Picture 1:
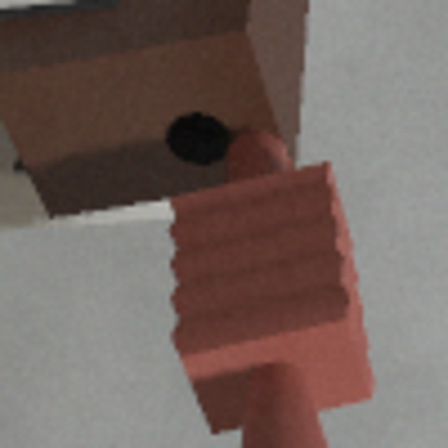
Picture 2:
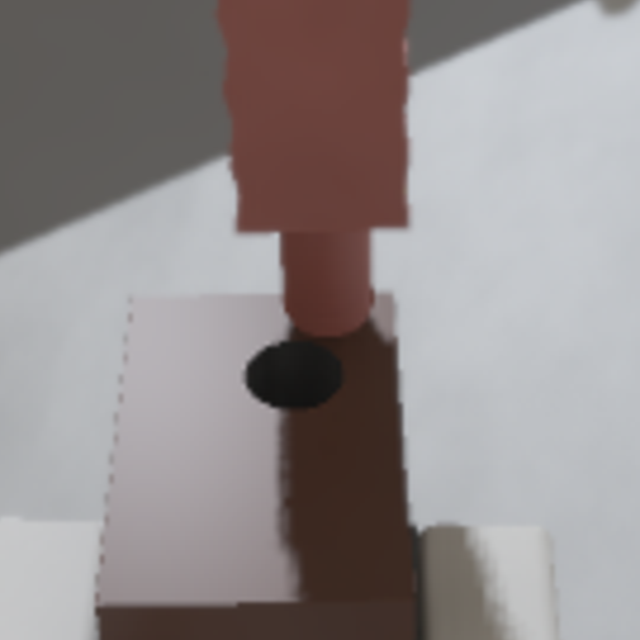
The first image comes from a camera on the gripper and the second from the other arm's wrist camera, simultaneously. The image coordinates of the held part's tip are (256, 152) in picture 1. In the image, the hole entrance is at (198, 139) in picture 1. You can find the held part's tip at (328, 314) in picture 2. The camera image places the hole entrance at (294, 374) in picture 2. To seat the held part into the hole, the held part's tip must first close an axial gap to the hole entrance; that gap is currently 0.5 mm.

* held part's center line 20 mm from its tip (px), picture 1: (268, 281)
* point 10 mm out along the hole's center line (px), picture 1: (189, 204)
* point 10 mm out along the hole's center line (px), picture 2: (290, 260)
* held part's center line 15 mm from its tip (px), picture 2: (320, 120)
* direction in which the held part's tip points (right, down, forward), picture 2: [0.03, 0.81, 0.59]
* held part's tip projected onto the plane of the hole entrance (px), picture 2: (328, 319)
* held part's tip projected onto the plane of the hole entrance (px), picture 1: (256, 149)
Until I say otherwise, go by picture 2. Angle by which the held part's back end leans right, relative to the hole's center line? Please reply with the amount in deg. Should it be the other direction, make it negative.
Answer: -1
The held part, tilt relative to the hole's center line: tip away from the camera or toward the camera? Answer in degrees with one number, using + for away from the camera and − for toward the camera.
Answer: -8
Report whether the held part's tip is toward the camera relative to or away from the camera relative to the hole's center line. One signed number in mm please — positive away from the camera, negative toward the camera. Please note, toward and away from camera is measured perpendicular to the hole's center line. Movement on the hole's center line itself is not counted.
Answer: 5.3
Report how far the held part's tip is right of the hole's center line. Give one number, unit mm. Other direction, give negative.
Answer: 2.4
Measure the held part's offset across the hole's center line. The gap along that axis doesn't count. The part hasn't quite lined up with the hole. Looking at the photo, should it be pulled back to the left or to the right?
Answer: It should be pulled back to the left.
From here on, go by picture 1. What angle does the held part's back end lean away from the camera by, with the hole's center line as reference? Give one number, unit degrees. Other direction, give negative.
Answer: -4
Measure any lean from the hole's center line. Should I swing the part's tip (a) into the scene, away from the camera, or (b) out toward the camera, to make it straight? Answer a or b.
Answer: b
